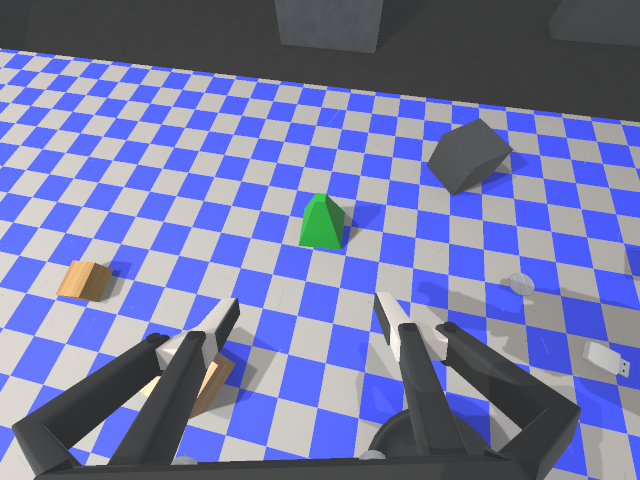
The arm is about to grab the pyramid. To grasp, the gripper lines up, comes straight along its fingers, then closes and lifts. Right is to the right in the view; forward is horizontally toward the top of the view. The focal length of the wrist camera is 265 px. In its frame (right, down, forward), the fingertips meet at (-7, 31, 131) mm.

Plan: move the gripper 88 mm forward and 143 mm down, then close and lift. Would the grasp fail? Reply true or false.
true

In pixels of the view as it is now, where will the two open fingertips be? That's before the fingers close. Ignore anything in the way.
(288, 248) and (347, 245)

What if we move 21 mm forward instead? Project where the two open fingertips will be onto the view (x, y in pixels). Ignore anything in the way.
(244, 265) and (370, 260)

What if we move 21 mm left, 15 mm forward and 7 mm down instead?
(208, 280) and (331, 275)
